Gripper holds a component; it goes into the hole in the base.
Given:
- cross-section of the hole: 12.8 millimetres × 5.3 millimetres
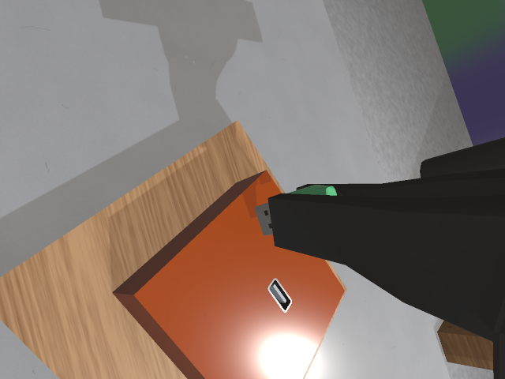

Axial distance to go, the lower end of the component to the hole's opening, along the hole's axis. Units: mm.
6.6 mm
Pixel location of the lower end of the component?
(262, 220)
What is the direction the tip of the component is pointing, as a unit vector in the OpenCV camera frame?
[-0.65, 0.23, 0.72]
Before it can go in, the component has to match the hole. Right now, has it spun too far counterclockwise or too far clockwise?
clockwise
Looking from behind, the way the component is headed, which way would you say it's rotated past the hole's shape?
Clockwise.
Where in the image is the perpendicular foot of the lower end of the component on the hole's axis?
(291, 295)
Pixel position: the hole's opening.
(280, 295)
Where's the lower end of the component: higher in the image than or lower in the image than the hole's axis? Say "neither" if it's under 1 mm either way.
higher
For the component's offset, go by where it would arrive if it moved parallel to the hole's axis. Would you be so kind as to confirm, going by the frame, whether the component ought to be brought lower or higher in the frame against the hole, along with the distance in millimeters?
Lower, 30.5 mm
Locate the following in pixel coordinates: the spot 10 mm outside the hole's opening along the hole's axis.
(297, 296)
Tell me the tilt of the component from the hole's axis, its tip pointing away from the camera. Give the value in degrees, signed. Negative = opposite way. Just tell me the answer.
-2
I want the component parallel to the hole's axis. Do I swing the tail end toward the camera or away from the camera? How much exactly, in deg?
toward, 2°
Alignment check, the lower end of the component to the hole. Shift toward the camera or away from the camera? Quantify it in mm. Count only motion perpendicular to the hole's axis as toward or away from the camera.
away, 12.1 mm
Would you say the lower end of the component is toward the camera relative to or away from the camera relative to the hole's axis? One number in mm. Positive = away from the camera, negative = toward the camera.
-12.1
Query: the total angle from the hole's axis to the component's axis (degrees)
2°
